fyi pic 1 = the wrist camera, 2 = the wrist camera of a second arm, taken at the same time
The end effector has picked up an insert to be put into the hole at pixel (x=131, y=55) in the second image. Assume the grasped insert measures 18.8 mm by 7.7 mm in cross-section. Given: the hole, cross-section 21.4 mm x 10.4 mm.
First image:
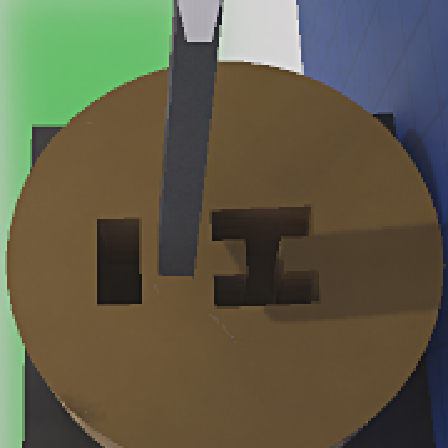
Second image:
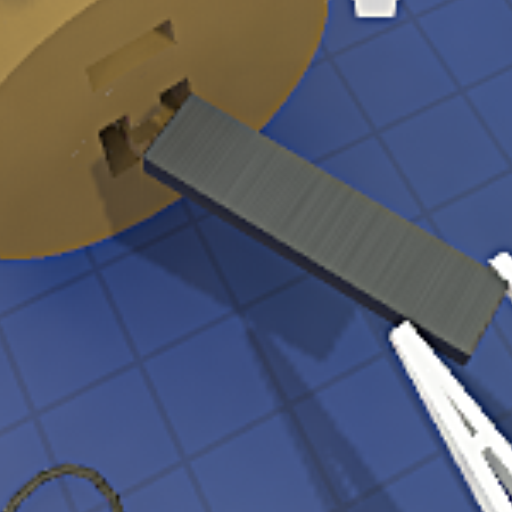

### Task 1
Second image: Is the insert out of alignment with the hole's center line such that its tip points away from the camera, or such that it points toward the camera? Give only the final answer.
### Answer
toward
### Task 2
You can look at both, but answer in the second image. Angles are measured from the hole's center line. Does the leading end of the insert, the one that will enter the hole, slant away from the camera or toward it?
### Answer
toward
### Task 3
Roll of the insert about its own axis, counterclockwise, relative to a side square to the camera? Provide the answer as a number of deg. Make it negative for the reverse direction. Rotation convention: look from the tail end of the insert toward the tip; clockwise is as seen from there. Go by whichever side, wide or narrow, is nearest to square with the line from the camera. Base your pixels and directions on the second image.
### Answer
-21
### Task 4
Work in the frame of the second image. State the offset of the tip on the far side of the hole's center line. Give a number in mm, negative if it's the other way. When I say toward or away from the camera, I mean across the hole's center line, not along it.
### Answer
+13.0
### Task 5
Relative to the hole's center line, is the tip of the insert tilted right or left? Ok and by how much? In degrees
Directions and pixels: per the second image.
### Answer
21° left
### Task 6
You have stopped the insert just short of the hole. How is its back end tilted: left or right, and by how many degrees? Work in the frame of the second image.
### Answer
Right, 21°
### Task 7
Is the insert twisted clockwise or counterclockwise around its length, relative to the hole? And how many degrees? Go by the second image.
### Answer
2° clockwise
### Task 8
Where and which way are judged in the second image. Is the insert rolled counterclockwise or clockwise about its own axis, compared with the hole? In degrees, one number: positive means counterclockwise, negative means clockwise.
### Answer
-2
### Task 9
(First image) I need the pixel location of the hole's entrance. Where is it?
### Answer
(118, 260)
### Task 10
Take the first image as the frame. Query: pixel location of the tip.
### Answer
(175, 246)
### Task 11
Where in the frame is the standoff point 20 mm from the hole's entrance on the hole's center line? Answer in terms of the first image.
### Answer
(112, 232)
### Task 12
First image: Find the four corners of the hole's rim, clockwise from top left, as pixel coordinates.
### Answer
(96, 218), (140, 217), (141, 304), (96, 304)
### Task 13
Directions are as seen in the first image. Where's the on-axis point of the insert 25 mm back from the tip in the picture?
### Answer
(182, 165)
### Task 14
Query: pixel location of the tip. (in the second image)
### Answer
(165, 130)
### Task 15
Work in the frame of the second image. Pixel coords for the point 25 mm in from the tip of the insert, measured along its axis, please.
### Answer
(259, 187)
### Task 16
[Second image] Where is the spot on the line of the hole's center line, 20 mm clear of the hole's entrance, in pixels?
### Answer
(180, 120)
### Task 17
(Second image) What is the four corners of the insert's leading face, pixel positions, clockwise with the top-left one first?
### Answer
(187, 95), (188, 108), (143, 166), (142, 154)
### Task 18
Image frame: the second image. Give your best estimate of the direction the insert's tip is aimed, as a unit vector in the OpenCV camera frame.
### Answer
[-0.86, -0.47, 0.22]
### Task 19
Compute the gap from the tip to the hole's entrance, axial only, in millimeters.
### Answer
13.3
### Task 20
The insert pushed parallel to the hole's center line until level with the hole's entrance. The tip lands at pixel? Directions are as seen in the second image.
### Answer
(134, 88)
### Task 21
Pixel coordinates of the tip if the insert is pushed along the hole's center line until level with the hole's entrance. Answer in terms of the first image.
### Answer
(176, 264)
